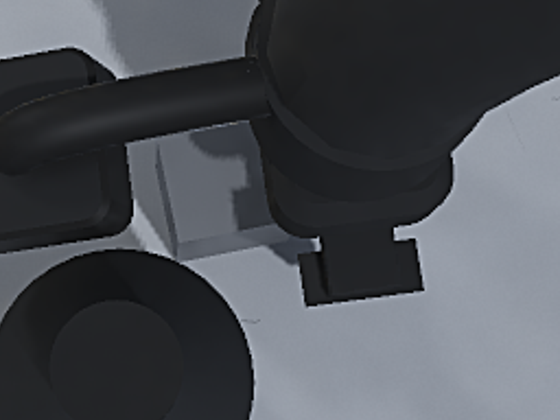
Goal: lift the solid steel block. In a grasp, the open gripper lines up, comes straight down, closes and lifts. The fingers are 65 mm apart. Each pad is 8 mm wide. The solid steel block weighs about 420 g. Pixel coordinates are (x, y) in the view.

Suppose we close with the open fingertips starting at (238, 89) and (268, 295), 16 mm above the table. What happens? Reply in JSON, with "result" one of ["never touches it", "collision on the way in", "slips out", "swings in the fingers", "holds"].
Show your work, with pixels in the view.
Way in: clear.
The fingers overlap it by 32 mm from their tips.
Width at the pads: 31 mm
Once gripped, the pads press on it head-on.
Weight: about 420 g
Center of mass: (224, 192), 9 mm horizontally from the middle of where it's gripped
The pads can hold that.
Answer: {"result": "holds"}
